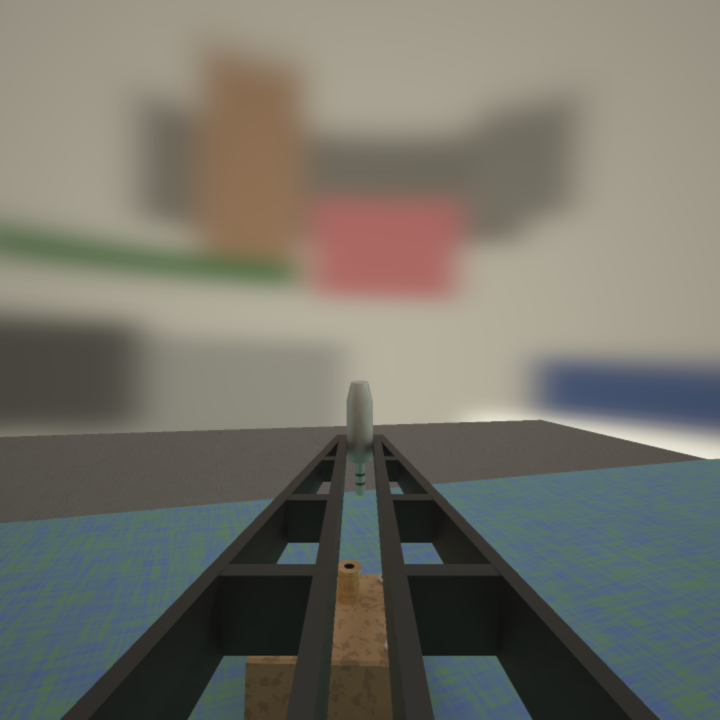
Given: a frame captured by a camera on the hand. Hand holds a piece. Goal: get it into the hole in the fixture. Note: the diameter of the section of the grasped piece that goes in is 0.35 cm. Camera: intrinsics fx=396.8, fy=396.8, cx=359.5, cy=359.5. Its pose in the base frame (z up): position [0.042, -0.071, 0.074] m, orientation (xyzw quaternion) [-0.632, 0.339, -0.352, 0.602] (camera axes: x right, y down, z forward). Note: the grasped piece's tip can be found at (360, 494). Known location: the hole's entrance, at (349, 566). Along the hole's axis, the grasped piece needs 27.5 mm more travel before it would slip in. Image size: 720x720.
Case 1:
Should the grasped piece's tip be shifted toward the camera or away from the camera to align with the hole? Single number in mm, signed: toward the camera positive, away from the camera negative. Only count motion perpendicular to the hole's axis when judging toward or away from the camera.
0.4

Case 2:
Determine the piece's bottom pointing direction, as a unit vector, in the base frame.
[0.09, 0.01, -1.00]

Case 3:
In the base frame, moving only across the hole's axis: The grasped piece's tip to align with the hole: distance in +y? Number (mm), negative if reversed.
2.5

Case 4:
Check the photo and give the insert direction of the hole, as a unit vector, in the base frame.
[0.00, 0.00, -1.00]

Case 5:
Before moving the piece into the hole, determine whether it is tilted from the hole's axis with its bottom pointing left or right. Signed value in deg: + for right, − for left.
2

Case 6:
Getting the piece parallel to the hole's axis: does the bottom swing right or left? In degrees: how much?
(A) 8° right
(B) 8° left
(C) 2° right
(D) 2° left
D

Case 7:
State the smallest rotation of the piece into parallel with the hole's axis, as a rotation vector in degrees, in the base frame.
[0, 5, 0]

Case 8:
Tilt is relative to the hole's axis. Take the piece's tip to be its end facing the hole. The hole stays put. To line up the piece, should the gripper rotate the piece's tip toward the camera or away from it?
Rotate the tip 5° toward the camera.

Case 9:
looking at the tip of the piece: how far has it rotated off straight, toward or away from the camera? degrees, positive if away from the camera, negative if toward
+5°

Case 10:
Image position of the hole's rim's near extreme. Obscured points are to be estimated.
(349, 569)

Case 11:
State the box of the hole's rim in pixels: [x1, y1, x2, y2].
[343, 563, 354, 569]

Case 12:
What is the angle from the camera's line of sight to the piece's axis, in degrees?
65°

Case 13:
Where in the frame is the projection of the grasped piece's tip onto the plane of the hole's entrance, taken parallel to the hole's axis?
(357, 566)

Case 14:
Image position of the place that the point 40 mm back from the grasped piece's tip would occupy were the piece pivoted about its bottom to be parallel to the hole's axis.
(364, 389)

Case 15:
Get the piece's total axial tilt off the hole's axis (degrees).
5°
